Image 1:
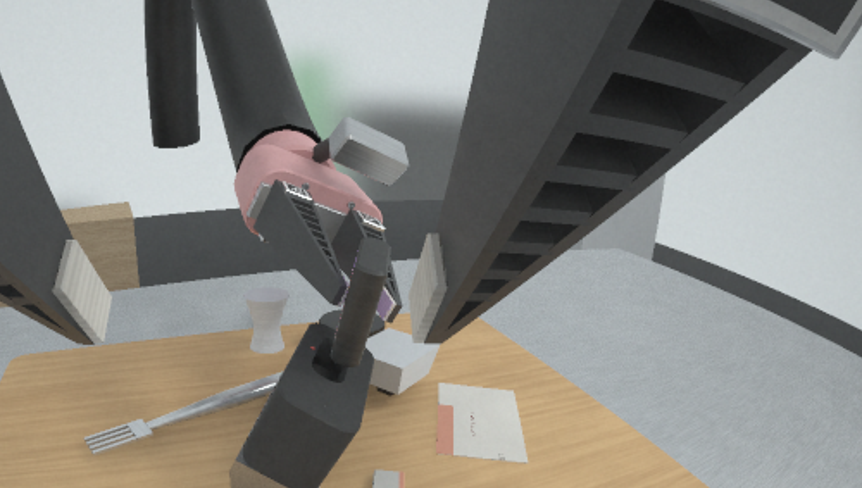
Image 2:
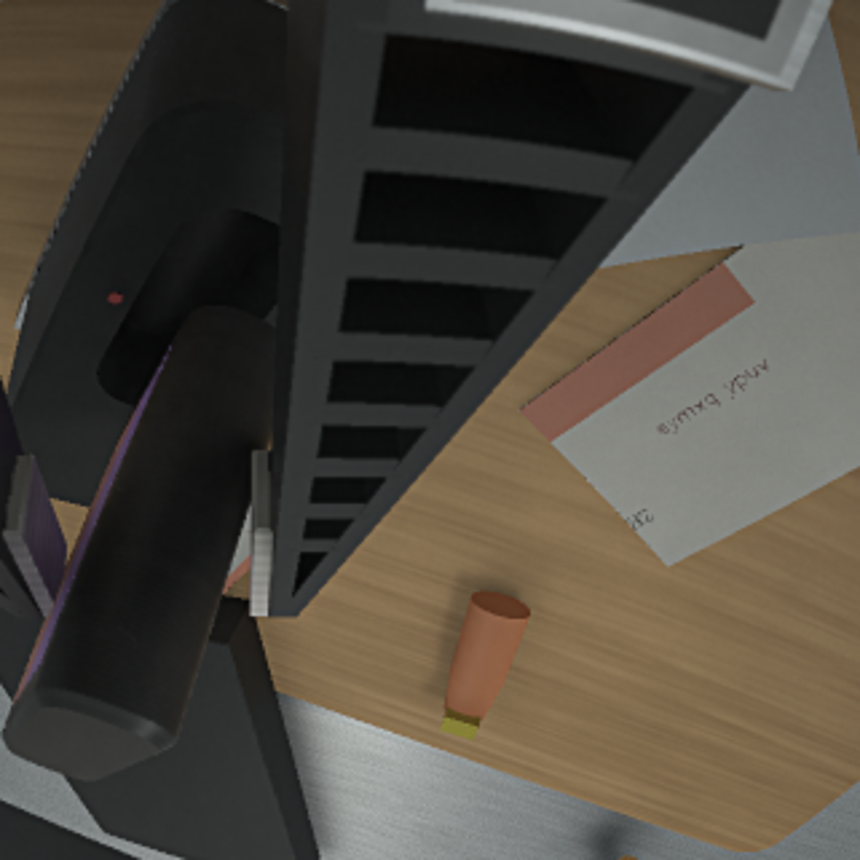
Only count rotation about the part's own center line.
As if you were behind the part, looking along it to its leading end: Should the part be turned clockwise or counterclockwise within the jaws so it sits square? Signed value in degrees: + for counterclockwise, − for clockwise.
23.7
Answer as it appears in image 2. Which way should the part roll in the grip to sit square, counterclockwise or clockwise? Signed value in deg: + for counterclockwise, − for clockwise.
23.7
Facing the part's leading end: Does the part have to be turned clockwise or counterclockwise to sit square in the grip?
clockwise
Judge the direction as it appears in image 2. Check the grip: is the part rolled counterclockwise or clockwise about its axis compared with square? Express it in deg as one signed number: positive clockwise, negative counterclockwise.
23.7
